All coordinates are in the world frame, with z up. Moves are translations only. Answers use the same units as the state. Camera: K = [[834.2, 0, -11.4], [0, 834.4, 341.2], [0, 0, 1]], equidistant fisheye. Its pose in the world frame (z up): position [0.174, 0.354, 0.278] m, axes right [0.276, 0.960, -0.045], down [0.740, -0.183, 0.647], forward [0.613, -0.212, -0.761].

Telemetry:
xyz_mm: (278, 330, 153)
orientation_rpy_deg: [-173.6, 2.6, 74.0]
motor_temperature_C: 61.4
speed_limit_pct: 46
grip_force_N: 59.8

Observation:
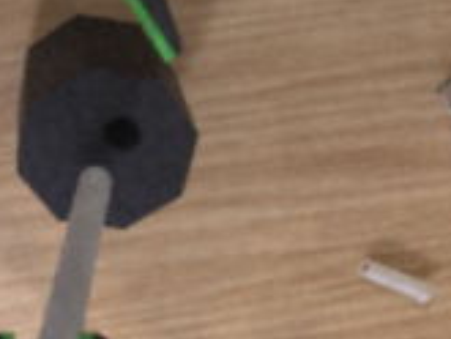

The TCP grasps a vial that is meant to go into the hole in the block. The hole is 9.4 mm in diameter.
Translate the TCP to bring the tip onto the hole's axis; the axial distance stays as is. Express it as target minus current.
(-9, 9, 0)
